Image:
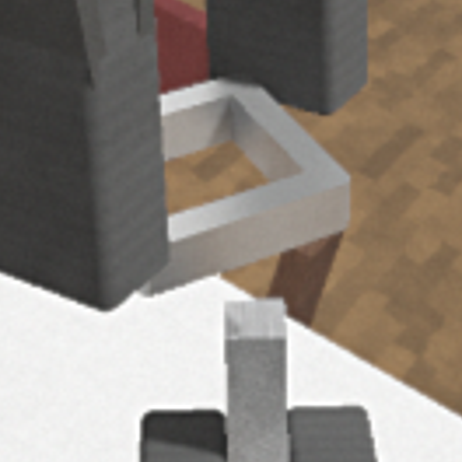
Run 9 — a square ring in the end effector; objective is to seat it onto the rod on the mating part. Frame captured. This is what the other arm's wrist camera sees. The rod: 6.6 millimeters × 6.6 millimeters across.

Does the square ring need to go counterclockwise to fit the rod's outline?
No

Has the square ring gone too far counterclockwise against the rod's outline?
Yes

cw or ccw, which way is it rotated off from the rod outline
ccw

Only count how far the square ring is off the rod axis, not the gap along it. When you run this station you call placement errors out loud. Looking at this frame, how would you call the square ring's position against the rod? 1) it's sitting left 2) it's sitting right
1

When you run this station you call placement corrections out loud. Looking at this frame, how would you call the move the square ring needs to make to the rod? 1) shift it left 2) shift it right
2

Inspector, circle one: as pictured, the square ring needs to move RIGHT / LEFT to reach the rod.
Right

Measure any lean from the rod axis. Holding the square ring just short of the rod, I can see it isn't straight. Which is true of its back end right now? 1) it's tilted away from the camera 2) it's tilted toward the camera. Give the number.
2

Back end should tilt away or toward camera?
away

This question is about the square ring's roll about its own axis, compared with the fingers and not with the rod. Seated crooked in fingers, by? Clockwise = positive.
+31°

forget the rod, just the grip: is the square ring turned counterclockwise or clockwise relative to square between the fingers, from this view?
clockwise

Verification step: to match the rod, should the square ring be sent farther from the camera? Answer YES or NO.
YES

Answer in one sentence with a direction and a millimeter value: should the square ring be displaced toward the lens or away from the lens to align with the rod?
It should be displaced 1.0 mm away from the lens.

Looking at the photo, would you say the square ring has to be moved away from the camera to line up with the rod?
Yes
